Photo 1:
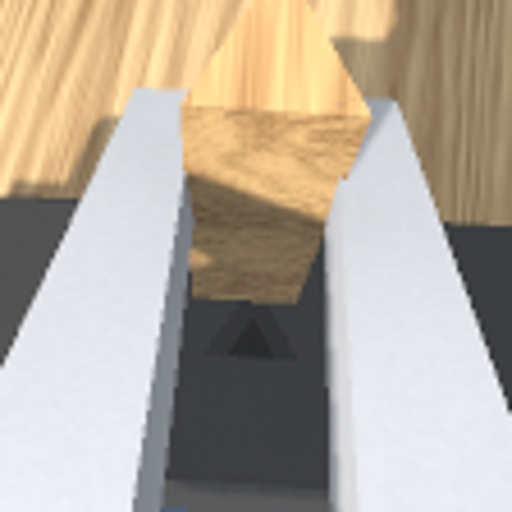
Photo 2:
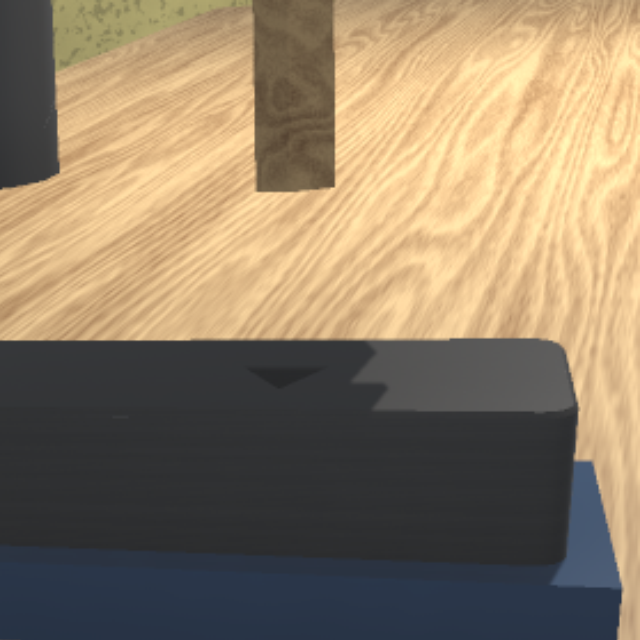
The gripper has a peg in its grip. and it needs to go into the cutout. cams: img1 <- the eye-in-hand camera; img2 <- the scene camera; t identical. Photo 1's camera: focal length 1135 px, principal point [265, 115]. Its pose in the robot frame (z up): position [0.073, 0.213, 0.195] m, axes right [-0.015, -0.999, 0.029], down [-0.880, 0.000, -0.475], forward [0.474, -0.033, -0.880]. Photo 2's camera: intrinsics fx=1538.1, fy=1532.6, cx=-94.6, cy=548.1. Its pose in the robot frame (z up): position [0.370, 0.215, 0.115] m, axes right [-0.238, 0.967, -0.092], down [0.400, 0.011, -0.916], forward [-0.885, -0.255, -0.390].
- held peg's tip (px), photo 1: [245, 270]
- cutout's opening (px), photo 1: [252, 330]
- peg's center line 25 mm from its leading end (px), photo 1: [253, 218]
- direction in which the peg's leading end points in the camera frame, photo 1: [-0.05, 0.33, 0.94]
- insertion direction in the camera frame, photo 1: [-0.03, 0.47, 0.88]
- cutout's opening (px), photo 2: [283, 374]
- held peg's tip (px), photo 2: [293, 190]
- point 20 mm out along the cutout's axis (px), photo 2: [283, 252]
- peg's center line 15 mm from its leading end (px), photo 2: [292, 91]
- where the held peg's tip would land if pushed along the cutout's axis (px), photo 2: [292, 370]
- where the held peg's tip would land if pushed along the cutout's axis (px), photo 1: [242, 344]

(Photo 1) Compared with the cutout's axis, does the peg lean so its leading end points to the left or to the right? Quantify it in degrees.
left, 1°

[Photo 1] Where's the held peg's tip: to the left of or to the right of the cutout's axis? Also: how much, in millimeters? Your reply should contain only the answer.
left, 1.2 mm

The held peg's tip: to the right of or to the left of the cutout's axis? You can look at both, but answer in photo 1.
left

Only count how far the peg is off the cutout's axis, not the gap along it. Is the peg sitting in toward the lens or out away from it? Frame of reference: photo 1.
in

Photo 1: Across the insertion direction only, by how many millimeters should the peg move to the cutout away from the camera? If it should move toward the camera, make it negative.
+2.1 mm

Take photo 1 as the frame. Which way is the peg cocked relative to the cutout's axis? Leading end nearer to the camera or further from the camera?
further

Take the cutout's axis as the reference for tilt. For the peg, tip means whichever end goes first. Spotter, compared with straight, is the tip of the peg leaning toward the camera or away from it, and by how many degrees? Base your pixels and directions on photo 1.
Away from the camera, 9°
